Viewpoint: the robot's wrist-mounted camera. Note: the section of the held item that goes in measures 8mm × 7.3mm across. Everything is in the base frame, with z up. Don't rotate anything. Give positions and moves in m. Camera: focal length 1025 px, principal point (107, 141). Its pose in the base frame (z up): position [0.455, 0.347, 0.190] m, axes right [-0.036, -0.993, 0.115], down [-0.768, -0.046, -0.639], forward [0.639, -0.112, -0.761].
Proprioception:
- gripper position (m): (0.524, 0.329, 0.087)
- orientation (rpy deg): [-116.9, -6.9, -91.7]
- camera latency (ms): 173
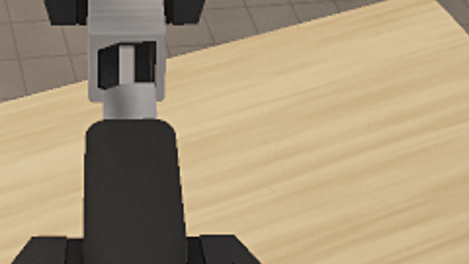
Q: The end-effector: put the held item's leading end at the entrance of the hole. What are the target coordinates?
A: (0.534, 0.328, 0.084)

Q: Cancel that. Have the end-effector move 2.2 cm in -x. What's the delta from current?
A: (-0.022, 0.000, 0.000)
